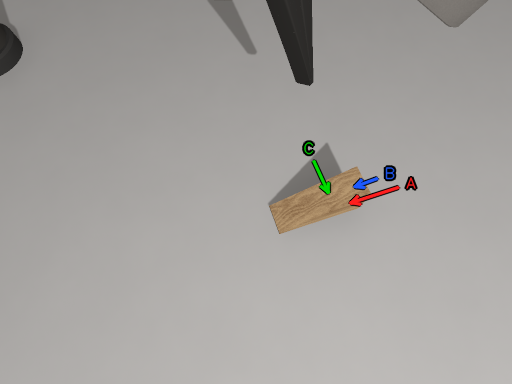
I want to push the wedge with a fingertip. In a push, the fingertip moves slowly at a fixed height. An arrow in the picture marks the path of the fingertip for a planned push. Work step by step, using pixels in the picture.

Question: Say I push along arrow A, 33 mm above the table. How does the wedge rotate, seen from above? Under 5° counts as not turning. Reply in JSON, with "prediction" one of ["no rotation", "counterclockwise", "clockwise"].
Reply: Center of mass: (327, 199)
Path: (397, 187) to (351, 202)
Looking along the push, its line passes 16 mm left of the center of mass.
Pushing on the left turns it clockwise.
Answer: {"prediction": "clockwise"}
